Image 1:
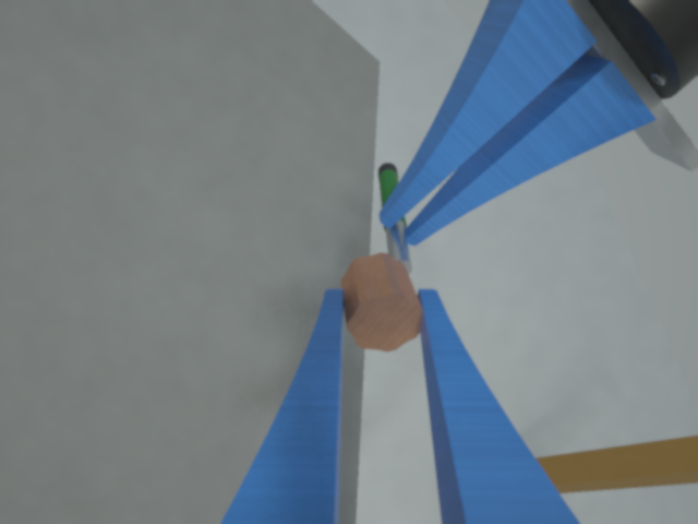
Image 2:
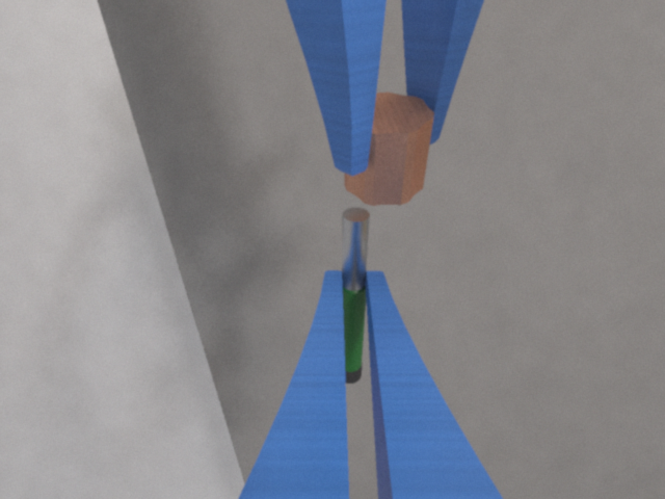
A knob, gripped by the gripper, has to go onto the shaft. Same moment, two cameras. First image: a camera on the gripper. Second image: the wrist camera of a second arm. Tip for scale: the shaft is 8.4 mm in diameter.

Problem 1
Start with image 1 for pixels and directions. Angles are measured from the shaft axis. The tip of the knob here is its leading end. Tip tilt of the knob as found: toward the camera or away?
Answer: As found, the tip is tilted 3.9° away from the camera.
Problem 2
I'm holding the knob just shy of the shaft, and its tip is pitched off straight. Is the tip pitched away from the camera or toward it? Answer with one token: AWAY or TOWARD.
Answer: AWAY
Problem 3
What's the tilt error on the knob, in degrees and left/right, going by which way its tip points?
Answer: 7.4° left
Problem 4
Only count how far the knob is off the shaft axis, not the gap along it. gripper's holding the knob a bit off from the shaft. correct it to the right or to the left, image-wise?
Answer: to the right
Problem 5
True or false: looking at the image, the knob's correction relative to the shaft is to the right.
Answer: True
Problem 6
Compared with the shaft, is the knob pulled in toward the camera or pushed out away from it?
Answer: Pulled in
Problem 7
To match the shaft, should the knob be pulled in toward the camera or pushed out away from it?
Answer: Pushed out
